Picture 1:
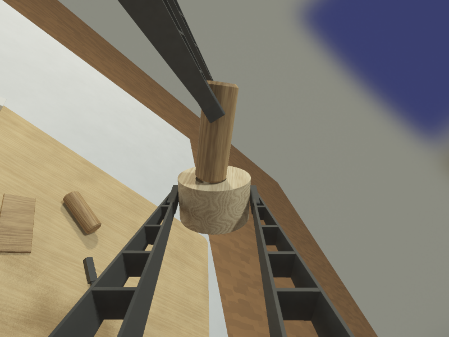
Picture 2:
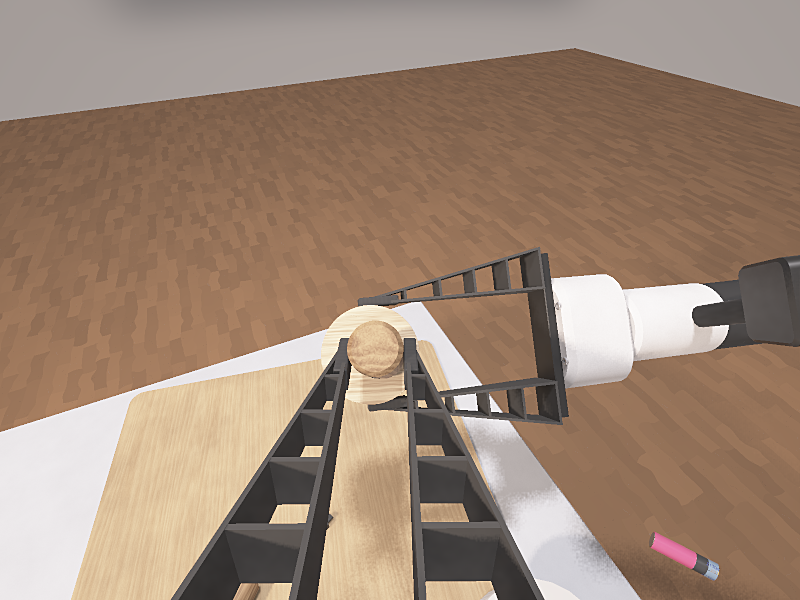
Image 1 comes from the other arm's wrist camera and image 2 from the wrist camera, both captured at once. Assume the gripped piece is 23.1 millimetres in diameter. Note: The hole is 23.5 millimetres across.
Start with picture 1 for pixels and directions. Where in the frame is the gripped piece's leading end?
[210, 177]

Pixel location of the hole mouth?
[211, 178]

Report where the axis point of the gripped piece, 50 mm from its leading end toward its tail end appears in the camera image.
[218, 108]

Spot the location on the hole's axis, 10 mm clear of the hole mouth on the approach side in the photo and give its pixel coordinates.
[210, 165]

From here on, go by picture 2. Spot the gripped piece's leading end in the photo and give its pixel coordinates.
[383, 357]

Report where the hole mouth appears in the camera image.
[378, 357]

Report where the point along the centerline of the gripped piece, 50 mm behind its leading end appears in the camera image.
[377, 351]

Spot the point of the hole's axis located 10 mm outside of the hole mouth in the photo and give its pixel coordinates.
[377, 358]

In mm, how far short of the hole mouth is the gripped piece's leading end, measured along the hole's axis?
1.3 mm

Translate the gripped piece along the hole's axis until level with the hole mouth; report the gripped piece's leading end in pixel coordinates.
[383, 357]

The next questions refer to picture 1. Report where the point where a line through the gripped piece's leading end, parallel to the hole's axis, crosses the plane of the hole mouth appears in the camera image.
[210, 179]

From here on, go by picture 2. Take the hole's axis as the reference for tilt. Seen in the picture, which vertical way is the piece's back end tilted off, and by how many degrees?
Up, 6.6°

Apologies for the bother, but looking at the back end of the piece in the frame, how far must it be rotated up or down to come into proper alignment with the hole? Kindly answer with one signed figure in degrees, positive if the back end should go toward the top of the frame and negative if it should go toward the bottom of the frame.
-6.6°

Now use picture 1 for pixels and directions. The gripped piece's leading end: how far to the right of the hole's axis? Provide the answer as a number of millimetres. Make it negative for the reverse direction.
-0.4
